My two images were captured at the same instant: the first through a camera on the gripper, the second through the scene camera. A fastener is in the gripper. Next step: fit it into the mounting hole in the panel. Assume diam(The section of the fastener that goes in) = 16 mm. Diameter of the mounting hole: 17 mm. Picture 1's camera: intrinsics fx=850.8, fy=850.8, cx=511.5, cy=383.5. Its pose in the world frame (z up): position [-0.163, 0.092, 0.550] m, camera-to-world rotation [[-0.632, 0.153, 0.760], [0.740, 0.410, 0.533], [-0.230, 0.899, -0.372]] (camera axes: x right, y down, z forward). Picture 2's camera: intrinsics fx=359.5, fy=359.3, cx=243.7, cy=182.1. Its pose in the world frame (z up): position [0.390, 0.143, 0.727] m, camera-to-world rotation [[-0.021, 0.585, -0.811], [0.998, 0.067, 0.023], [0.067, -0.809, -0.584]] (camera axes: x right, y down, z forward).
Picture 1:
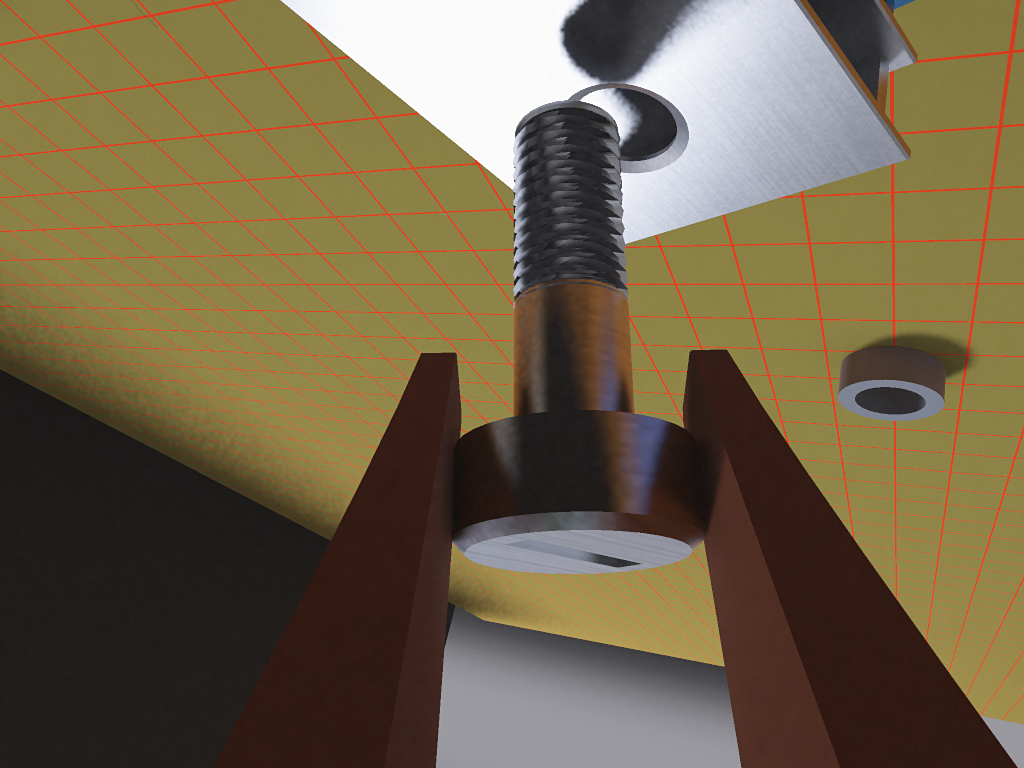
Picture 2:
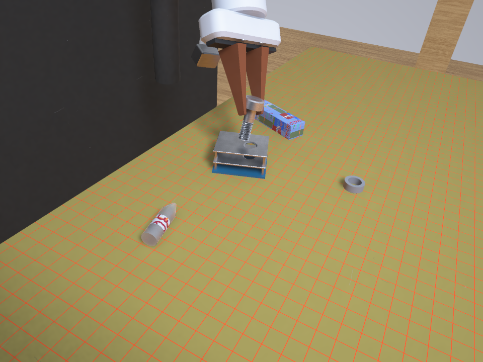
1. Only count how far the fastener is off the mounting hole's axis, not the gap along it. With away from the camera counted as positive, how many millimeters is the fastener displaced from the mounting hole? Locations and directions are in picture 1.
-7 mm
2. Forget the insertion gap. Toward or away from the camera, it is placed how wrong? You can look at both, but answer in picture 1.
Too much toward the camera
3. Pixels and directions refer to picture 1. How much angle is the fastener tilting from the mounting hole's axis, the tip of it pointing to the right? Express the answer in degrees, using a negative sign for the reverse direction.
-13
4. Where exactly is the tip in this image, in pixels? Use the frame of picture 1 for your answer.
[566, 133]
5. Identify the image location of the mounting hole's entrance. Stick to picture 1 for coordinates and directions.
[622, 131]
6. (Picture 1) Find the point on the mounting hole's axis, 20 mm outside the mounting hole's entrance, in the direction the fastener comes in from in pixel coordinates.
[598, 235]
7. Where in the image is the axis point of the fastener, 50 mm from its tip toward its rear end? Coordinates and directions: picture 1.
[574, 457]
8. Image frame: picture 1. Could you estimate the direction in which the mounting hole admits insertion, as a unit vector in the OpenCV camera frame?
[0.23, -0.90, 0.37]
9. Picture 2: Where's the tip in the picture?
[243, 139]
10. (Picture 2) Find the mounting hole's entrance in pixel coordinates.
[250, 145]
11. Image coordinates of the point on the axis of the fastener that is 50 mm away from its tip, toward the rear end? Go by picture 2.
[252, 106]
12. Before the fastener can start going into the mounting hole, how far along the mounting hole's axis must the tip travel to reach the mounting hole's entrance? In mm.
9 mm
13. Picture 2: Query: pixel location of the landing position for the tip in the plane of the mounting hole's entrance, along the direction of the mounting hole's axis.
[243, 144]
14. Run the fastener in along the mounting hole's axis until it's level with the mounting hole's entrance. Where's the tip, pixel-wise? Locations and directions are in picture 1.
[577, 88]
